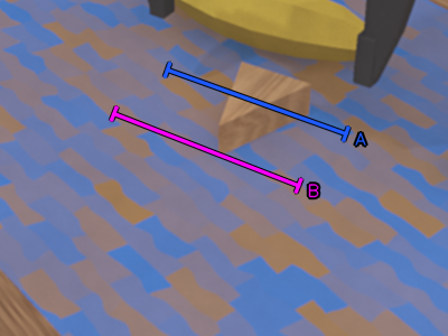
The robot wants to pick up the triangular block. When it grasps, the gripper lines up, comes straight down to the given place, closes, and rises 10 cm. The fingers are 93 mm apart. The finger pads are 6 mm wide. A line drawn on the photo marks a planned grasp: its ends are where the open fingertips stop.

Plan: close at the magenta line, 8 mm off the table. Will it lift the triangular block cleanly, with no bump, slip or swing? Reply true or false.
false
